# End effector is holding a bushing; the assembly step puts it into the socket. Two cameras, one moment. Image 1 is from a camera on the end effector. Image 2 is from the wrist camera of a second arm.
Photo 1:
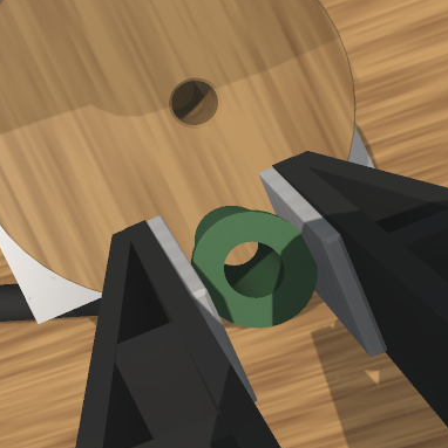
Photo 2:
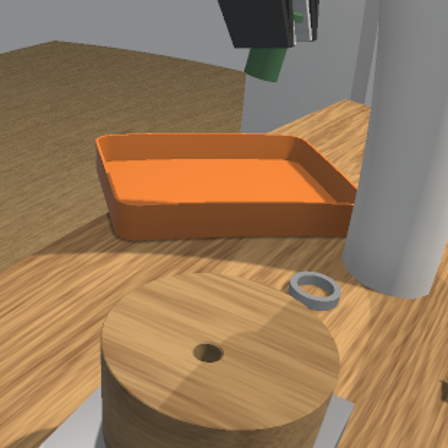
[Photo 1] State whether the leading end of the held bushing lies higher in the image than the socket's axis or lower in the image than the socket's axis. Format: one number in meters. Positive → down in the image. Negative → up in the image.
+0.0064
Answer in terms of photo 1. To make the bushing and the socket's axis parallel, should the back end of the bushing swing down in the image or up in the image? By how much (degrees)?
down, 7°
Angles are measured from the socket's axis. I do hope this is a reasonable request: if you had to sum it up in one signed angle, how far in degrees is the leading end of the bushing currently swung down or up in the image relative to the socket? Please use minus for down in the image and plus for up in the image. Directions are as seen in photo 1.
-7°
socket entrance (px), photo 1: [195, 103]
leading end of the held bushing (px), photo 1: [232, 241]
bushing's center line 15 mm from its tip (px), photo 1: [248, 262]
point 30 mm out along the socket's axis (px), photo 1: [231, 124]
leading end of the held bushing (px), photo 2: [260, 75]
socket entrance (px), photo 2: [207, 351]
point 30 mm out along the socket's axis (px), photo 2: [218, 272]
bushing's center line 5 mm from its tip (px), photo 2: [265, 58]
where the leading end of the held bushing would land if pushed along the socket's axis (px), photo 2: [227, 328]
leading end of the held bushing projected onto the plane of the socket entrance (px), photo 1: [130, 132]
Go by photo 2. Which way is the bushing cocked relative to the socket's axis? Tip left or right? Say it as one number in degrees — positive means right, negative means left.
-10
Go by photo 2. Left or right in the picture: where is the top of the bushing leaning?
Right
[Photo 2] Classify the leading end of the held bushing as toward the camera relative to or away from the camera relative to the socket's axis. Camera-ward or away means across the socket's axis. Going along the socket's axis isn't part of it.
away
